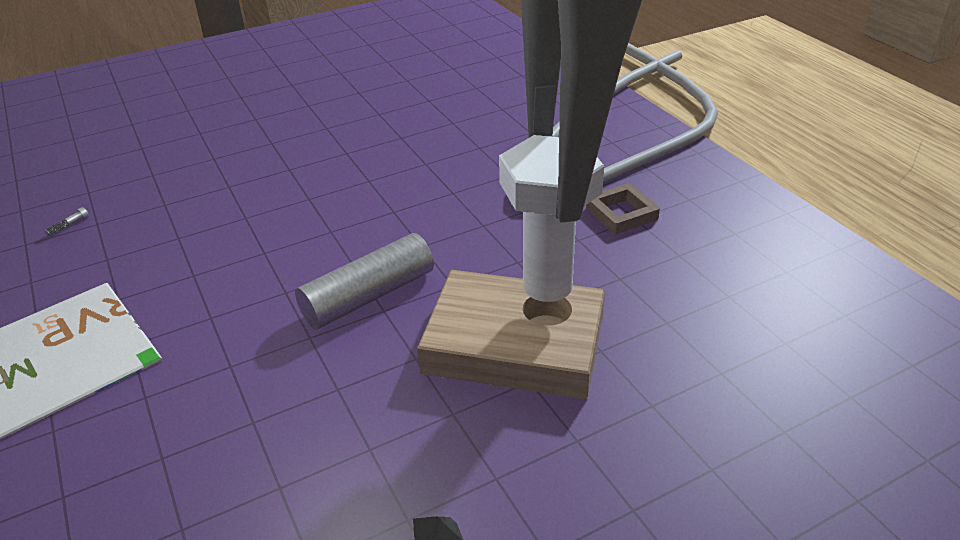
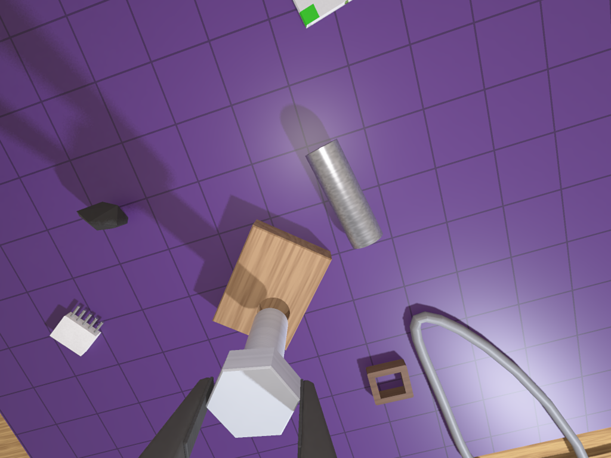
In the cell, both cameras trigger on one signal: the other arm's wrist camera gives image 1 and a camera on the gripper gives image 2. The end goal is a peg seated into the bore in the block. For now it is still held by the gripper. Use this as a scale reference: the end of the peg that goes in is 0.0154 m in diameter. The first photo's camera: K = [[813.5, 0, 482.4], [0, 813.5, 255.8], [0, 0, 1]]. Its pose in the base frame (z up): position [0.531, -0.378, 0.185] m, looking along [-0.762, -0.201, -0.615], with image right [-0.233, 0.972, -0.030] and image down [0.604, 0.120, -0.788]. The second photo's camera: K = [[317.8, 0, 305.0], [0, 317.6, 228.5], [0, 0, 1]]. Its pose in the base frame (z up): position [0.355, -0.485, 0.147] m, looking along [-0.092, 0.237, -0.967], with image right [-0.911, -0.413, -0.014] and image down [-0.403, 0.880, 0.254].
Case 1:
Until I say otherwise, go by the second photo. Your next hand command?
It's lined up and straight, so push it straight in.
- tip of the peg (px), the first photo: (547, 285)
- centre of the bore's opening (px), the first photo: (547, 308)
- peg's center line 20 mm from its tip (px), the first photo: (549, 233)
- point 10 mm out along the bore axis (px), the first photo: (547, 284)
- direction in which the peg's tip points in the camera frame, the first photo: [0.03, 0.79, 0.62]
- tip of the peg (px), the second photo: (270, 323)
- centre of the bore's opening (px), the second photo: (273, 312)
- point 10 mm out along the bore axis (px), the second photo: (270, 323)
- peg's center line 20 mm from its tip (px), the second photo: (264, 351)
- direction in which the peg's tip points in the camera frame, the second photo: [0.02, -0.25, 0.97]
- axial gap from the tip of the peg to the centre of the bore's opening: 10 mm
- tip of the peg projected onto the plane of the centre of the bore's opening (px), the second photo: (273, 312)
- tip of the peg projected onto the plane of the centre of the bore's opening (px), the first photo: (547, 309)
